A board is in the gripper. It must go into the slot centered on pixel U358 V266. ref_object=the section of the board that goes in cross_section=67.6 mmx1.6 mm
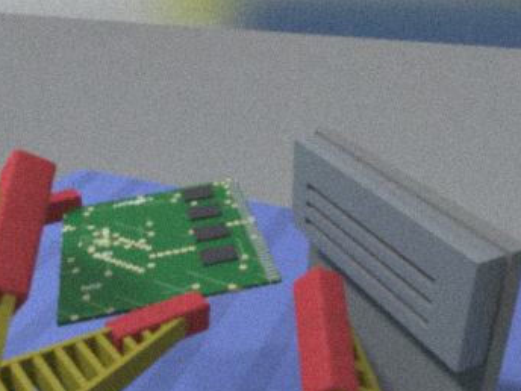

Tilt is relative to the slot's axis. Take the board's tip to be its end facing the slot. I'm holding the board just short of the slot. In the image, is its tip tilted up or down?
Down

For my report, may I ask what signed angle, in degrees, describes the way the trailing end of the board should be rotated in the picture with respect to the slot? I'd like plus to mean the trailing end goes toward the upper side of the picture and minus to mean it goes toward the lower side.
-3°

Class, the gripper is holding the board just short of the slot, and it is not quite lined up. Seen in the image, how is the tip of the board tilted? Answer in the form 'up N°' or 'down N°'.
down 3°

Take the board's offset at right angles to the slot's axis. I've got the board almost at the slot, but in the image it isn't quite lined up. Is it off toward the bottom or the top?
top

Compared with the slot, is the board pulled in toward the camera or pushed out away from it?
Pushed out

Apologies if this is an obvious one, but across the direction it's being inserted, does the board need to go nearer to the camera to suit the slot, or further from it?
nearer

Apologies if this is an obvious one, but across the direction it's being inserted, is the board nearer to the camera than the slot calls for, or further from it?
further

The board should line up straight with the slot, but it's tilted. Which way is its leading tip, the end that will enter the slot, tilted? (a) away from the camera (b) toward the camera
b

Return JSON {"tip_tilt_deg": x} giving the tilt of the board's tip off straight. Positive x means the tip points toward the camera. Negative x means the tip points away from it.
{"tip_tilt_deg": 14}

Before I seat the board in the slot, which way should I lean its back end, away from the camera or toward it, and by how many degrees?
Toward the camera, by 14 degrees.
